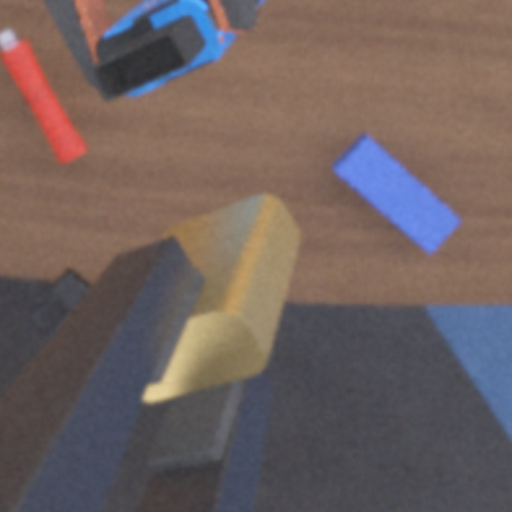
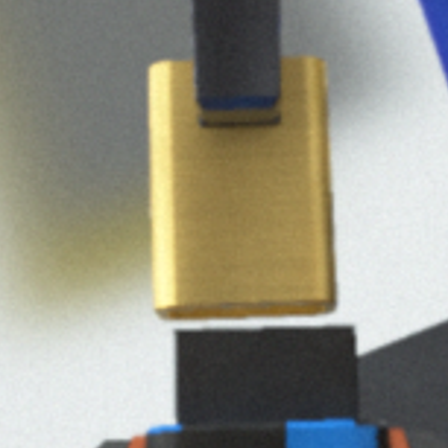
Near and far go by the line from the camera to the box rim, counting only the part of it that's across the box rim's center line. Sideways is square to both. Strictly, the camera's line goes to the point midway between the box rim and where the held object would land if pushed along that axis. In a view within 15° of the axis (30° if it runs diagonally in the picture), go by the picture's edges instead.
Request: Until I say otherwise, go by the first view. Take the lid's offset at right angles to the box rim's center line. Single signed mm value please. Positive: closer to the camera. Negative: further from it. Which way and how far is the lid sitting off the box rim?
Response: -13
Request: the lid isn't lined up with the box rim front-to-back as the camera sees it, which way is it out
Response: back, away from the camera
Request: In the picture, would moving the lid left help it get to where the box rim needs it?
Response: Yes
